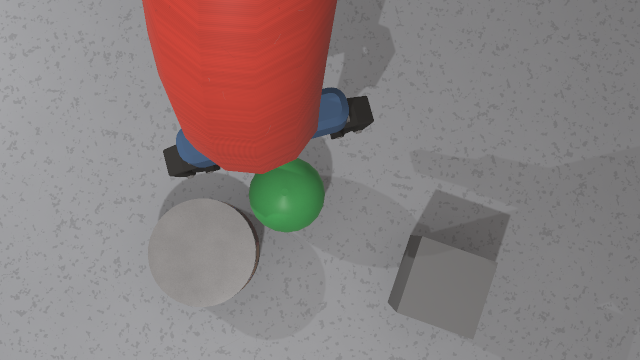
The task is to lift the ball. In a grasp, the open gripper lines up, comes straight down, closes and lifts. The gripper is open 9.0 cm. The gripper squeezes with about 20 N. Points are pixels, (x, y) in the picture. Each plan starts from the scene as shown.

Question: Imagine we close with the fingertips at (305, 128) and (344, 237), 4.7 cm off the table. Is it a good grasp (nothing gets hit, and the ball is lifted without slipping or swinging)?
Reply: No.

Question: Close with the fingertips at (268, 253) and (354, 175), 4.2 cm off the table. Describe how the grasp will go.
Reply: It slips out as the fingers close.
